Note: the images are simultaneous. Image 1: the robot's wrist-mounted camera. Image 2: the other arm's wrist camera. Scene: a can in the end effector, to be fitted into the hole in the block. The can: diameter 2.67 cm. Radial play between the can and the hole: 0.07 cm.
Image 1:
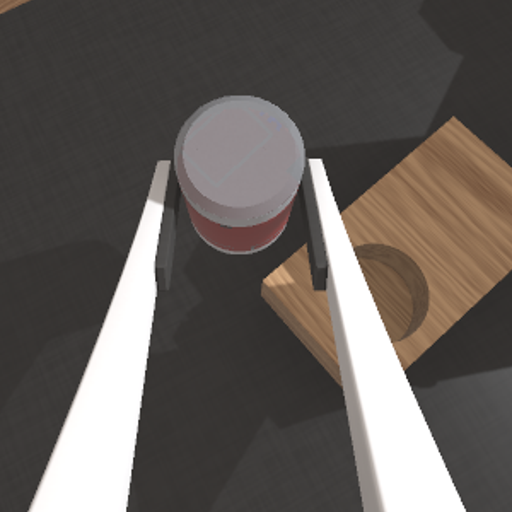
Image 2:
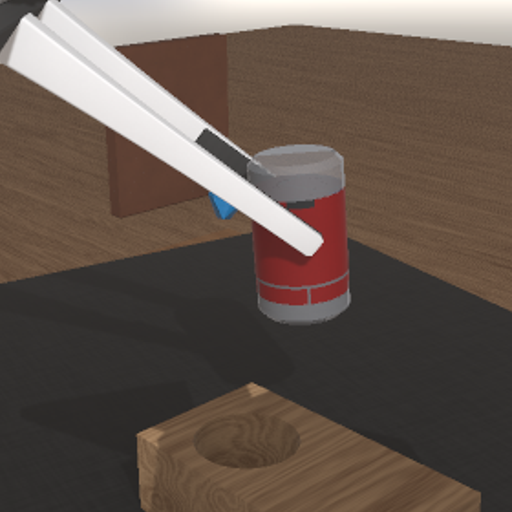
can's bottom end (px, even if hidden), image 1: (239, 206)
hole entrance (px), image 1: (377, 292)
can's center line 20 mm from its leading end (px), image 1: (239, 186)
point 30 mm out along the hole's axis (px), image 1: (401, 269)
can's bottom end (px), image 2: (304, 308)
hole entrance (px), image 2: (246, 439)
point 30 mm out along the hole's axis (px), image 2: (245, 335)
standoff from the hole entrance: 20 mm
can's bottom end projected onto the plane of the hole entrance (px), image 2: (303, 370)
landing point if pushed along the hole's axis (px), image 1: (239, 227)

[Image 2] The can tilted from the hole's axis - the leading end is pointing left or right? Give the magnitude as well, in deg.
4.0° right

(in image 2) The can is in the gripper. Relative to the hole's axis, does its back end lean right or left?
left

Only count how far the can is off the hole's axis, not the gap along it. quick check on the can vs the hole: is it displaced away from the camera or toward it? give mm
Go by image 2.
away from the camera, 40 mm

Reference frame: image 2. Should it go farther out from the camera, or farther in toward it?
Farther in toward the camera, 40 mm.

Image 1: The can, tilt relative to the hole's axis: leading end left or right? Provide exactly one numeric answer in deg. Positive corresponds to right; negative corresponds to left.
-0.1
